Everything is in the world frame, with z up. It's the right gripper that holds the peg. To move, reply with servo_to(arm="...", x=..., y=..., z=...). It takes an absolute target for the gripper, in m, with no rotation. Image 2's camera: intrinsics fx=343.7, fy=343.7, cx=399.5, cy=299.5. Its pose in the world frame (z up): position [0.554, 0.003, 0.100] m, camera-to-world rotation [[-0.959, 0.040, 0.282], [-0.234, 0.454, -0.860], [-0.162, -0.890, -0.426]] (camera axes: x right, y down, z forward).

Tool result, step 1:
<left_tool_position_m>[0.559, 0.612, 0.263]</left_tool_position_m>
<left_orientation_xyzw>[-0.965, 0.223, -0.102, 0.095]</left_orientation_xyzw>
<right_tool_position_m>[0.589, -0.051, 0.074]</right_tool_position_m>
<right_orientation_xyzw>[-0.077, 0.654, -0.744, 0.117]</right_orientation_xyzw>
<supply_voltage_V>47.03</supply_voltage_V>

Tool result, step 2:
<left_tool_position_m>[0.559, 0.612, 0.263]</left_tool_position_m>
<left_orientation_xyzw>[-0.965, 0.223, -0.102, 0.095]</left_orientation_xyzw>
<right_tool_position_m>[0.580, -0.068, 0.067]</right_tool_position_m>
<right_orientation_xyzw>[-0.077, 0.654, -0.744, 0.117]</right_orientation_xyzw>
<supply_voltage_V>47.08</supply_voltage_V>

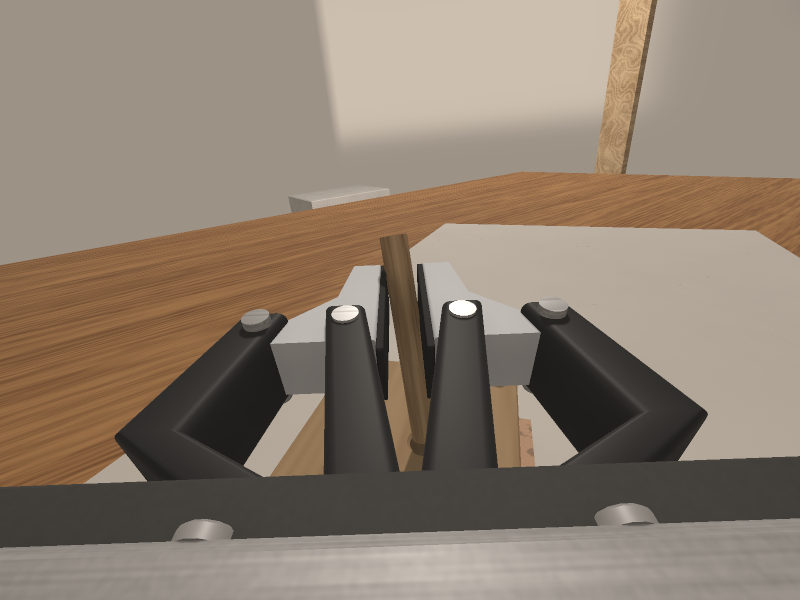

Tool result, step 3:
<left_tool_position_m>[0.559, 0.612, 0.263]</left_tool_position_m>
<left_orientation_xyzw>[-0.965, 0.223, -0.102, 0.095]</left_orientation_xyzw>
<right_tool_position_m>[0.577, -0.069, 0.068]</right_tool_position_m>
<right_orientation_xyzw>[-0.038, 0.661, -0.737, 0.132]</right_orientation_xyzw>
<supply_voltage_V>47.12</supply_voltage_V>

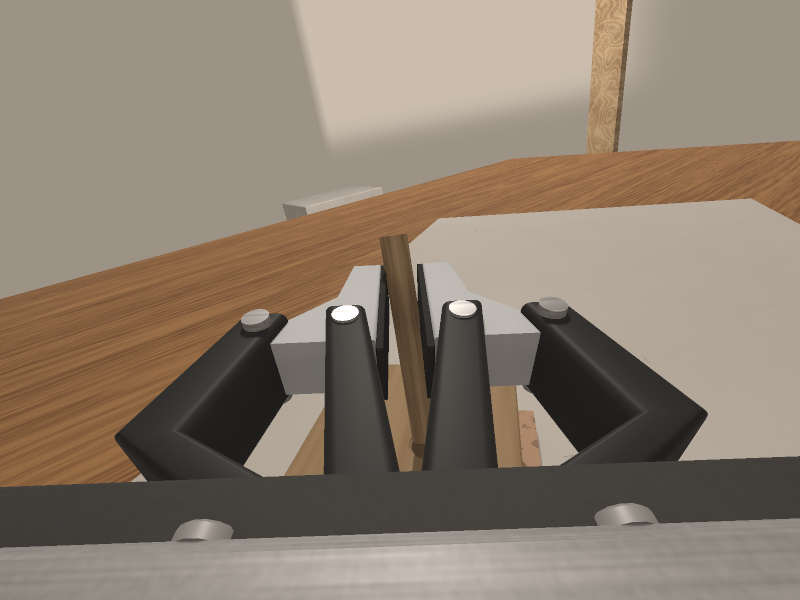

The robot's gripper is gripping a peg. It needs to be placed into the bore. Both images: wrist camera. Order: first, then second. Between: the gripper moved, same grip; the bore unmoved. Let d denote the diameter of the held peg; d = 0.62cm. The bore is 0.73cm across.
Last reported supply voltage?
47.12 V
